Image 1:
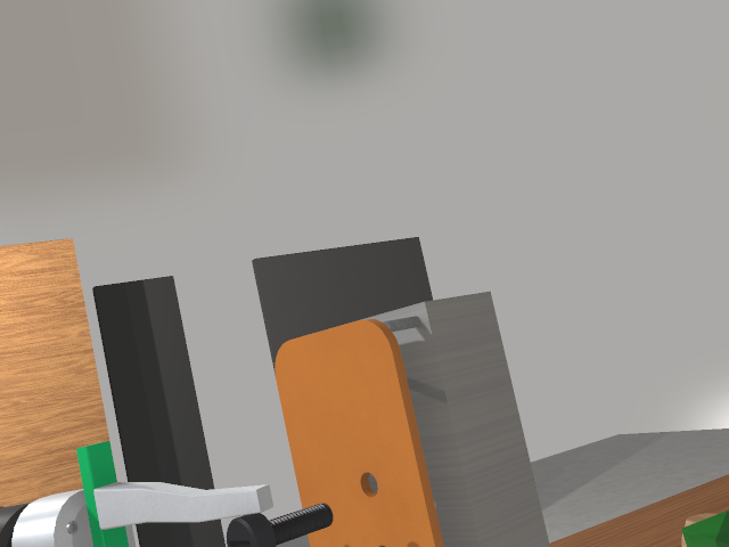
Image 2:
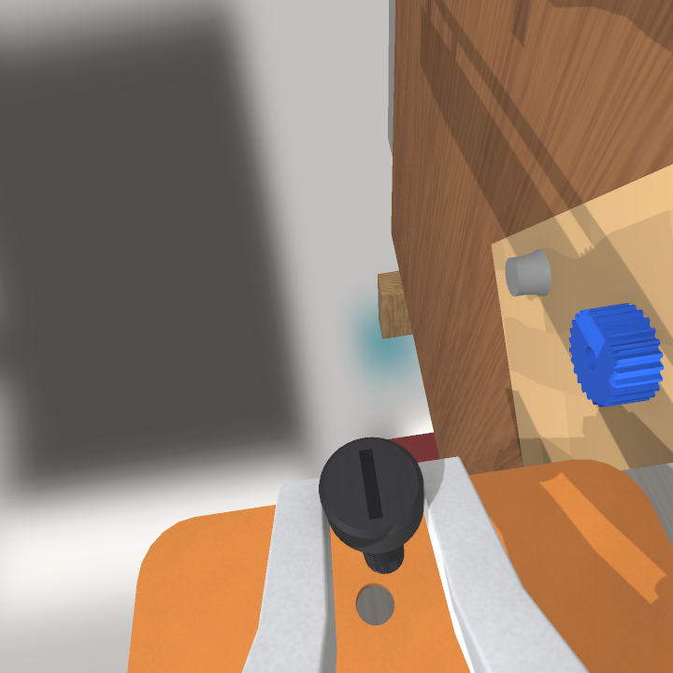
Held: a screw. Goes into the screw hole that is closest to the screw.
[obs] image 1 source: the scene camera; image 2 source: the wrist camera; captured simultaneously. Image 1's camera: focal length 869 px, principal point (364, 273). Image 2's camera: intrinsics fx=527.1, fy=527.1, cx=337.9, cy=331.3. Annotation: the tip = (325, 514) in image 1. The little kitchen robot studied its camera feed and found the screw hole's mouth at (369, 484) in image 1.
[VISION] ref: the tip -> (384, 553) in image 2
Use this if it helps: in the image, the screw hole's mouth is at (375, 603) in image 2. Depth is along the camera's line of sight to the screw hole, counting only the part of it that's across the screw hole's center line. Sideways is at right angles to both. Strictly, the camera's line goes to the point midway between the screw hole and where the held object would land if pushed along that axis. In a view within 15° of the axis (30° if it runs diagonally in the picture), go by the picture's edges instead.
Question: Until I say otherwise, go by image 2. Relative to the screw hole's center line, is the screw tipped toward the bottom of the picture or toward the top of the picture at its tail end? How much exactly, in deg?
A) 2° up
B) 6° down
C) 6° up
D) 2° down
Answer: A
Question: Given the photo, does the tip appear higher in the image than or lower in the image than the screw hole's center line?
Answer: higher
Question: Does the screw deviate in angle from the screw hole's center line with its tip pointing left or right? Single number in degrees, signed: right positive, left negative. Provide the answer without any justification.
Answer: 1
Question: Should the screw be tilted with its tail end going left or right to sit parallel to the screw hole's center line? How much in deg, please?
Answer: 1° right
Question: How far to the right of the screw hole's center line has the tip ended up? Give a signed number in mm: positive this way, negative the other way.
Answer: 4.0
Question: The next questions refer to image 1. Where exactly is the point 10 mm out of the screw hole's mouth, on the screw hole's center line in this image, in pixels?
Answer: (352, 490)
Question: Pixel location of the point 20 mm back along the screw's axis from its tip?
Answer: (287, 527)
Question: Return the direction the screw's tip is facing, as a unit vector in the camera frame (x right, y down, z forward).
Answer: [0.71, -0.06, 0.70]
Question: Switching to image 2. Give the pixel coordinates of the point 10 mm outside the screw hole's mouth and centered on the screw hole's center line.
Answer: (373, 596)
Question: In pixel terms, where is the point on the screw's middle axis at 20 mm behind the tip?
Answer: (378, 525)
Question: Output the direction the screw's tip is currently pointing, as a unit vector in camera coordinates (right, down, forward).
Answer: [0.13, 0.62, 0.77]
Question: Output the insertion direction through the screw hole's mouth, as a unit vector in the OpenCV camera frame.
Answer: [0.11, 0.59, 0.80]
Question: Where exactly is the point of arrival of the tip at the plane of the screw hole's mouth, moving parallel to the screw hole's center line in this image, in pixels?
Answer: (388, 580)
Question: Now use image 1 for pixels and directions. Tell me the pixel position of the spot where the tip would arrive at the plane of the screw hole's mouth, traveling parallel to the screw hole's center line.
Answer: (379, 495)
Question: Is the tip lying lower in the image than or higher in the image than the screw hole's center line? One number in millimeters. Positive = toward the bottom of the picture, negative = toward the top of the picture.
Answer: 5.6
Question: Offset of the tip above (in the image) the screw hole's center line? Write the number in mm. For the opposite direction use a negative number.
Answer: -5.6
